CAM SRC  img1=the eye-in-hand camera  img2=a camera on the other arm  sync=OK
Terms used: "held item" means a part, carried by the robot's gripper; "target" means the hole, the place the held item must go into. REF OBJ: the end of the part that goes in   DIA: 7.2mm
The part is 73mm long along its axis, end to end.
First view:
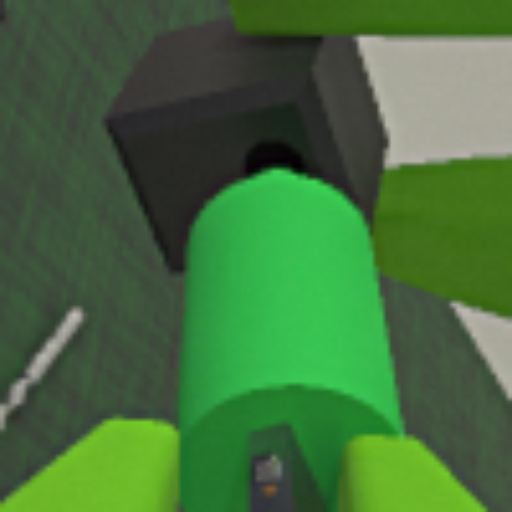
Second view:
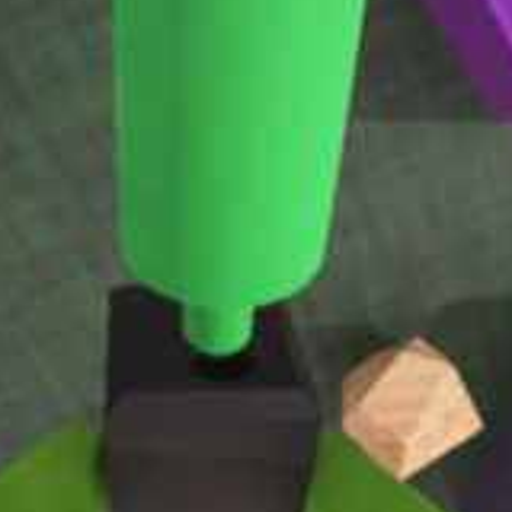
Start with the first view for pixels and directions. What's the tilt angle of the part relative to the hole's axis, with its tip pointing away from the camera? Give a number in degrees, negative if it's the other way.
5
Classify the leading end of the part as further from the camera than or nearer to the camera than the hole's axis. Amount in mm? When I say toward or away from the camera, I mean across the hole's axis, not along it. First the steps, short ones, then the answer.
The first view: tip at (276, 195), hole at (274, 168)
The second view: tip at (216, 331), hole at (223, 361)
Let g be the gap along the axis, d the offset away from the first view's camera, and s the offset to the right in the first view
s ≈ 1.3 mm
In the first view it looks 2.8 mm out along the axis: 0.53 g + 0.85 d - 0.01 s = 2.8
In the second view it looks 3.2 mm out along the axis: 0.8 g + 0.27 d - 0.53 s = 3.2
Solving: g = 4.7 mm, d = 0.4 mm
Answer: Further, 0.4 mm
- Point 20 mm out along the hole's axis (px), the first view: (240, 264)
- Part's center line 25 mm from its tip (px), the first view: (282, 320)
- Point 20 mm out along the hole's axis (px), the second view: (234, 199)
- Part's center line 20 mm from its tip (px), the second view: (226, 179)
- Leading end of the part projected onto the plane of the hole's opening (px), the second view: (214, 365)
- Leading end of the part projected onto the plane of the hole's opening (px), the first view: (283, 174)
